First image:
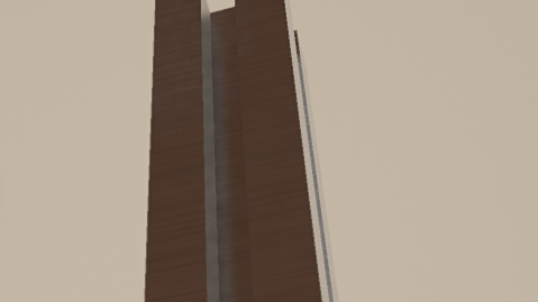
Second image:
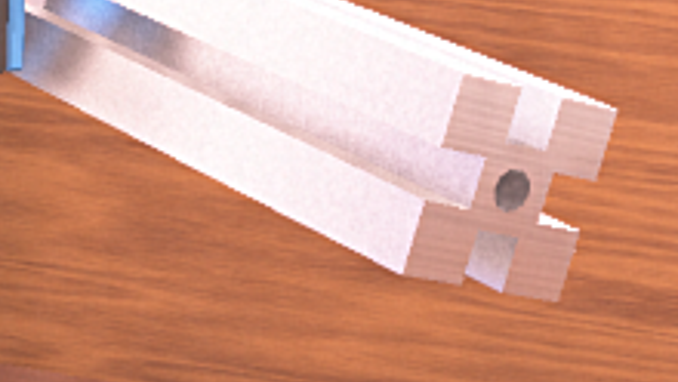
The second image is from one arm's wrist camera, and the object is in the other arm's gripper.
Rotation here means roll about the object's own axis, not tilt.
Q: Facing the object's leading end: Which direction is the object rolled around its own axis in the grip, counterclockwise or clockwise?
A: Clockwise

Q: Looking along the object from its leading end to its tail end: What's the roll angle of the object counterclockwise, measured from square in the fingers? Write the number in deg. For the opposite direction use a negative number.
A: -17

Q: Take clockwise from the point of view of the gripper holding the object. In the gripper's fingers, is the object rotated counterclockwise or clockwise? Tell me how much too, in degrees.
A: Counterclockwise, 17°

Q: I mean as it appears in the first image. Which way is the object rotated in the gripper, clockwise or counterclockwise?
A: Counterclockwise
